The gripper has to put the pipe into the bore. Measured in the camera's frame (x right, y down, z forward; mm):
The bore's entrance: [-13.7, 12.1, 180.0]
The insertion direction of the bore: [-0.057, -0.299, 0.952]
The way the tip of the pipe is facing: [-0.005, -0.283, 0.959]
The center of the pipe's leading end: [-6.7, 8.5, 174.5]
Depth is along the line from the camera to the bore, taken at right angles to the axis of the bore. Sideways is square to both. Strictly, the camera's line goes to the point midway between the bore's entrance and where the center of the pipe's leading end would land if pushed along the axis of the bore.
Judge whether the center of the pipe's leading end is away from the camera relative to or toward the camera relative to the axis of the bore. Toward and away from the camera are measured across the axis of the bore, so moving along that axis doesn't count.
toward
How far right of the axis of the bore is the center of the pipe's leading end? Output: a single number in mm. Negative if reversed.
7
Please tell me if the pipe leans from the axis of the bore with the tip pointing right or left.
right
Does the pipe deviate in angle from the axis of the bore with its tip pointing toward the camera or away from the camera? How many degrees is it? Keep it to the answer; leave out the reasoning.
away, 1°
